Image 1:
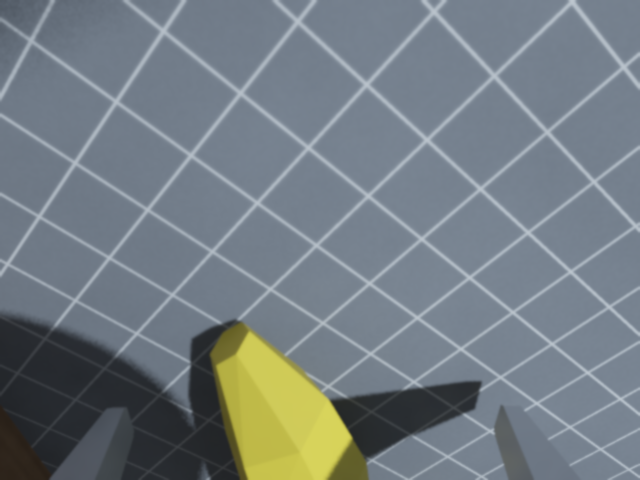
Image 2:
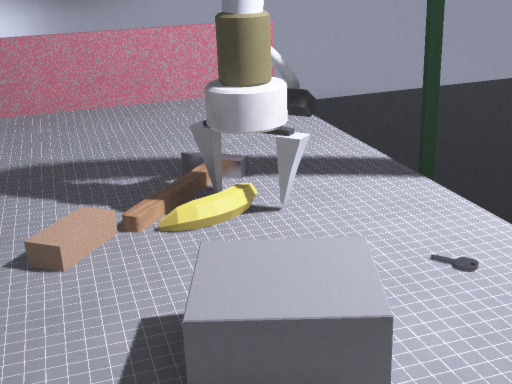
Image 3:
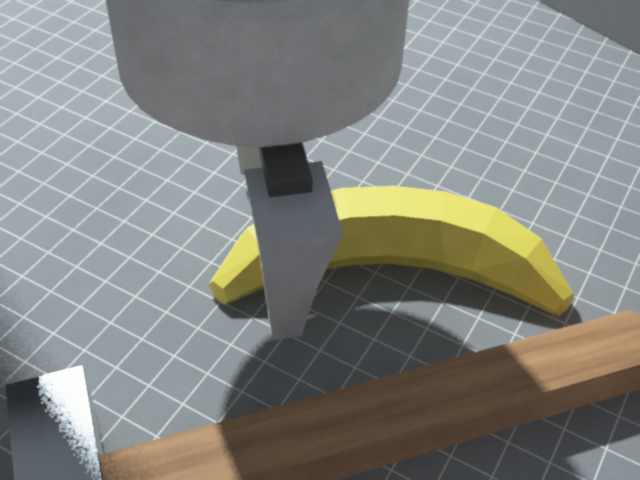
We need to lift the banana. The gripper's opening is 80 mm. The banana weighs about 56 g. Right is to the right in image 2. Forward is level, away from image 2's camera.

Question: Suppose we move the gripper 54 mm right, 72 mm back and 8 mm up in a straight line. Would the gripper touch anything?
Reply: Yes.
